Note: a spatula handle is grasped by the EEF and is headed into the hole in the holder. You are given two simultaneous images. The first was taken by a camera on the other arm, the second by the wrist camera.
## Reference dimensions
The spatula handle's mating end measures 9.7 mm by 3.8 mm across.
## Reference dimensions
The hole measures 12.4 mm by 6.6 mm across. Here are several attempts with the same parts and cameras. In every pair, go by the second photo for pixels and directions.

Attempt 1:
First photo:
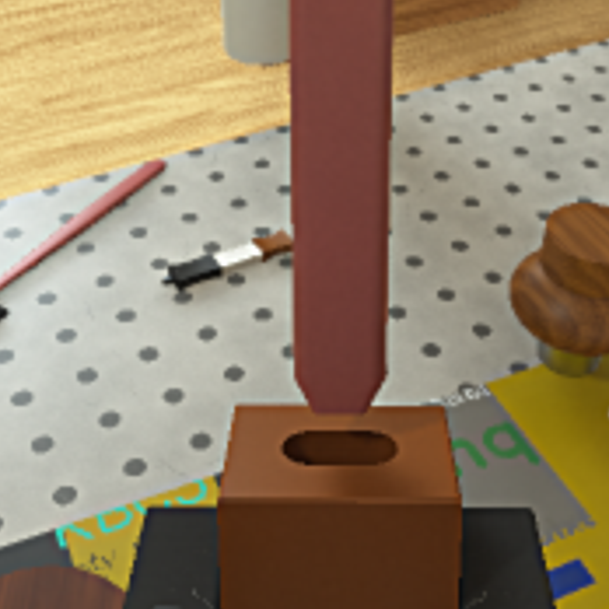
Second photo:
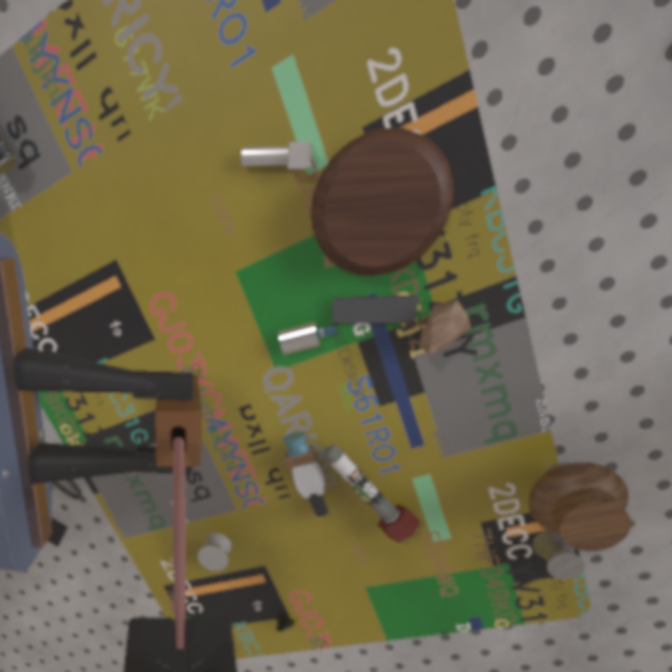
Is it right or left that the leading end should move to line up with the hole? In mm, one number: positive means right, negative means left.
0.0
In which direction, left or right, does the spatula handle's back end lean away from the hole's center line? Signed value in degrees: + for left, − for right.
0
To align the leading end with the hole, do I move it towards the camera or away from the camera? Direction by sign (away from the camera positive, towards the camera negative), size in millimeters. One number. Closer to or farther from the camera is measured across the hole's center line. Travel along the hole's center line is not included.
0.0
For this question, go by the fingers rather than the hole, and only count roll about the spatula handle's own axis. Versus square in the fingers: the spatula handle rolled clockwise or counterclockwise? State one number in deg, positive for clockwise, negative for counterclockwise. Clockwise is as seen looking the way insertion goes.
0
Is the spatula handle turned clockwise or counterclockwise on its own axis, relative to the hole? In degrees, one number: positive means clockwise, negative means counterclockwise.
0
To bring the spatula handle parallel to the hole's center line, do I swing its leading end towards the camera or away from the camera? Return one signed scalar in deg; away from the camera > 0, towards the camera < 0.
0
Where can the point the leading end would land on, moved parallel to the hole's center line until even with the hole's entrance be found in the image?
[178, 440]

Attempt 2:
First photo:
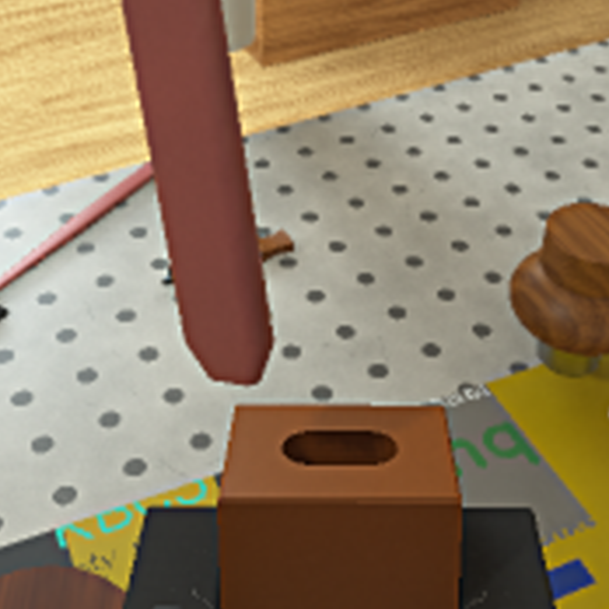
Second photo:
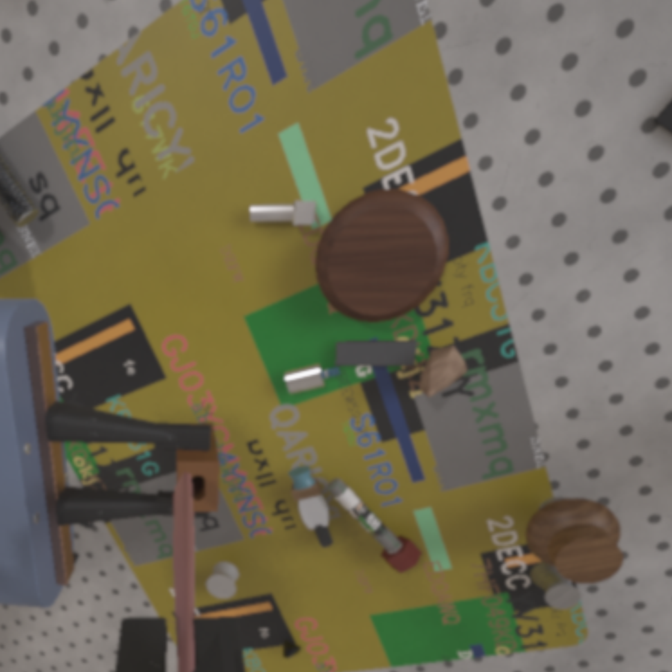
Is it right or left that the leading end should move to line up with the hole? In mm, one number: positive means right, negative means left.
+6.1
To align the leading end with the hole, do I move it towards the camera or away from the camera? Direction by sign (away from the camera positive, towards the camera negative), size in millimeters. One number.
+10.5
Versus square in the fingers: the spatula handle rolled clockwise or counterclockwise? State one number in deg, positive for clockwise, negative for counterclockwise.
+28
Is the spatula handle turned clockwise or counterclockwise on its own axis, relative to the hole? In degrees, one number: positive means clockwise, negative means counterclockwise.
+28
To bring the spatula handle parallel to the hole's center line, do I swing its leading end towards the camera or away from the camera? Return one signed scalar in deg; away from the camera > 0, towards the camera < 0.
-7
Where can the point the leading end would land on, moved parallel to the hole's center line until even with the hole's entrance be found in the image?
[182, 466]

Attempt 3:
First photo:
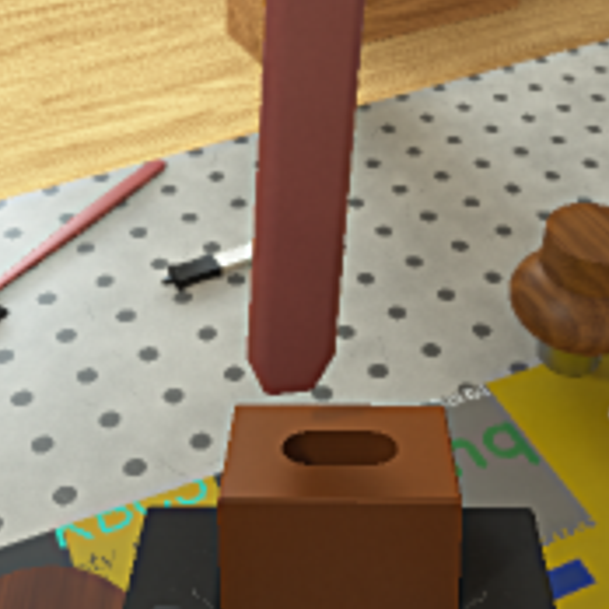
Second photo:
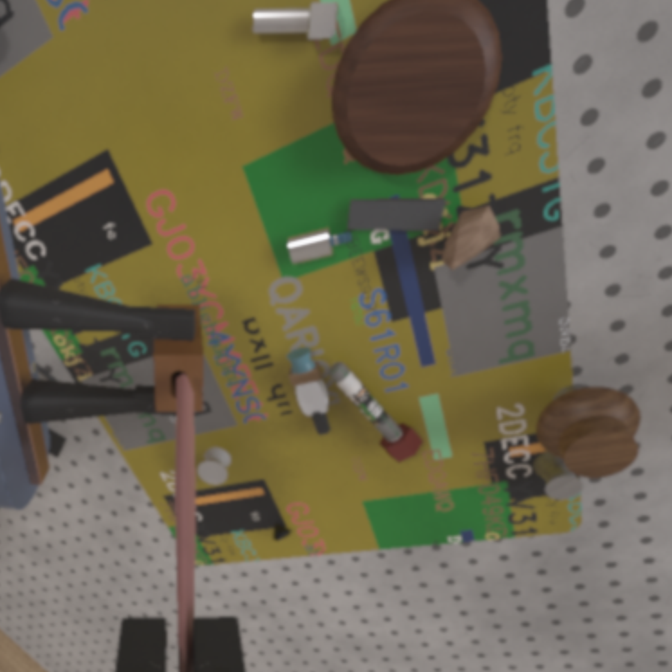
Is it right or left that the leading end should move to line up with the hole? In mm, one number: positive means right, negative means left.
-2.3
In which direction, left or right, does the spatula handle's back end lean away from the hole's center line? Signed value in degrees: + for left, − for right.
+1
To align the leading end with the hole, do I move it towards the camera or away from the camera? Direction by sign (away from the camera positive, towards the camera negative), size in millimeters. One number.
+5.4
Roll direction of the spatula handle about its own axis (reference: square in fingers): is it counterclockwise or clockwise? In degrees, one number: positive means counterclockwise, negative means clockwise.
+21
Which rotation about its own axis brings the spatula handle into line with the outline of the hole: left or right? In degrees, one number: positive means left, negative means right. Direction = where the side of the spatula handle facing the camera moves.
-21
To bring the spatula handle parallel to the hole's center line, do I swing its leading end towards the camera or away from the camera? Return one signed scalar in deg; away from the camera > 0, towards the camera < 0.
+4
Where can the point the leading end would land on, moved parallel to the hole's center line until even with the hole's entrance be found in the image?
[184, 372]

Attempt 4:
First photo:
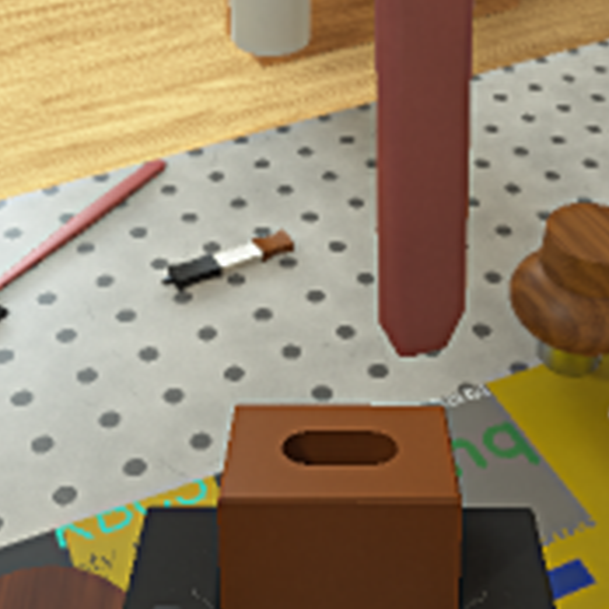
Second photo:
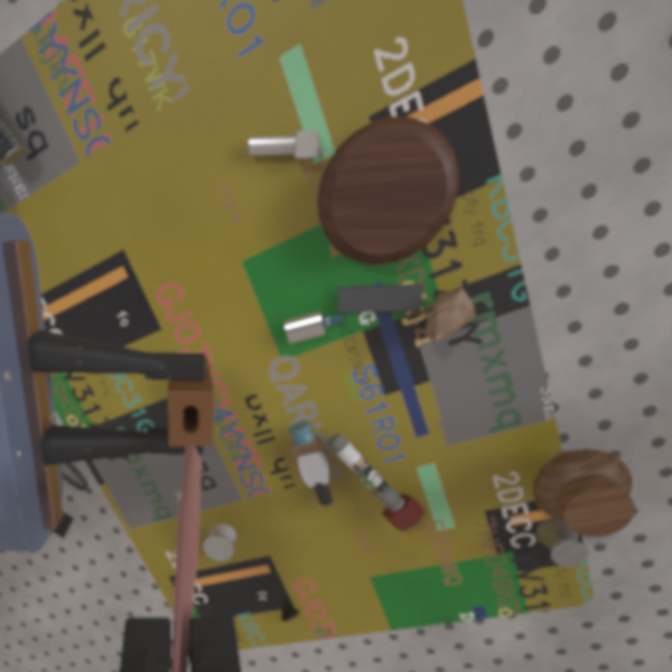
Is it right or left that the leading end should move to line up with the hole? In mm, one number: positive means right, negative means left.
-0.5
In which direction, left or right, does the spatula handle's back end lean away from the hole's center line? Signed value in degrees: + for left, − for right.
+3
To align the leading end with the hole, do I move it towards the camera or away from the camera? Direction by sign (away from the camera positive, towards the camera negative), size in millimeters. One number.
-8.6
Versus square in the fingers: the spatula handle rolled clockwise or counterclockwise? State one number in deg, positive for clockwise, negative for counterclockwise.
-24
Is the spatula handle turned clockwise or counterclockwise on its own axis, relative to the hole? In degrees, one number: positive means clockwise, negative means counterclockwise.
-24
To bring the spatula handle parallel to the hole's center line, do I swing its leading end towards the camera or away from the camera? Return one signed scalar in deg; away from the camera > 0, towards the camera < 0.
-2
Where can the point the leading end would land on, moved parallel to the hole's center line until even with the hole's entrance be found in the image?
[193, 438]
